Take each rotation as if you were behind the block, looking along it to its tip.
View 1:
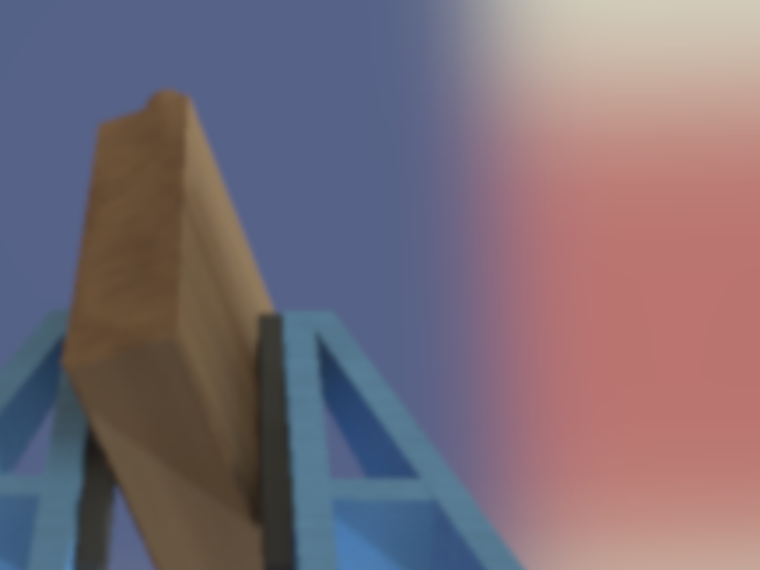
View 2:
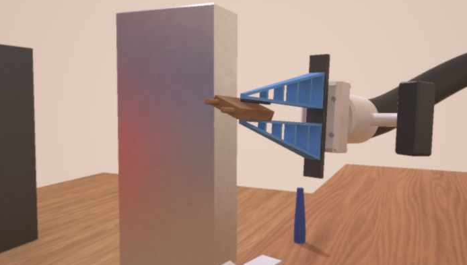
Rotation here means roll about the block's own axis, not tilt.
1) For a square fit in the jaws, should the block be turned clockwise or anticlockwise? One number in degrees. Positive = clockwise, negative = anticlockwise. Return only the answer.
20

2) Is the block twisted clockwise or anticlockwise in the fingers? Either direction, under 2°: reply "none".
anticlockwise
